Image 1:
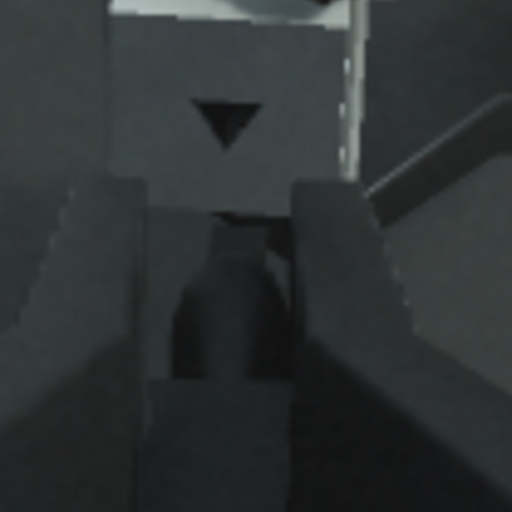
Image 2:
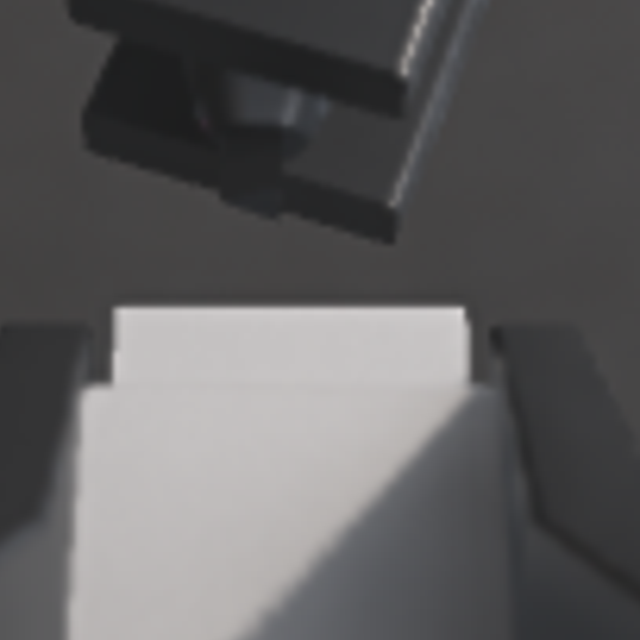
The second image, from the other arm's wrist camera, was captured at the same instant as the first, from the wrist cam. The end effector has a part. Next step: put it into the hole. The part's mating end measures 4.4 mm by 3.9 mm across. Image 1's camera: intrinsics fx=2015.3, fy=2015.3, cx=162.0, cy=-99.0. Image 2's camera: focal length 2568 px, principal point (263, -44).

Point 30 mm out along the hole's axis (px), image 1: (187, 378)
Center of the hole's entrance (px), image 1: (226, 118)
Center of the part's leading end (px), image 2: (260, 203)
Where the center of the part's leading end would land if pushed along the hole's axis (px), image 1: (252, 139)
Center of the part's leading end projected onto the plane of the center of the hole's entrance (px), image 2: (258, 373)
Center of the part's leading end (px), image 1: (239, 237)
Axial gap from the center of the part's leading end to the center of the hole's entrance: 12 mm
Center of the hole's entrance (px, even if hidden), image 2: (290, 392)
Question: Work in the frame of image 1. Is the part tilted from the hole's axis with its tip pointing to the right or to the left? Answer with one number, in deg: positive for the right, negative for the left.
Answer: -2
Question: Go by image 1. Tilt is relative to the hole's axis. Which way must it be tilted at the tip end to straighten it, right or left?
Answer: right
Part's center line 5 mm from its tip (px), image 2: (261, 138)
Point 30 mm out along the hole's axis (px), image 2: (291, 11)
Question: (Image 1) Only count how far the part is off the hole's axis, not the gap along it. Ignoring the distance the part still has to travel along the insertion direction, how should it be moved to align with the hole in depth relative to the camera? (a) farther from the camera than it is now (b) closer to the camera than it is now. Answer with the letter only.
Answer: b
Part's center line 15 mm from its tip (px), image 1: (228, 375)
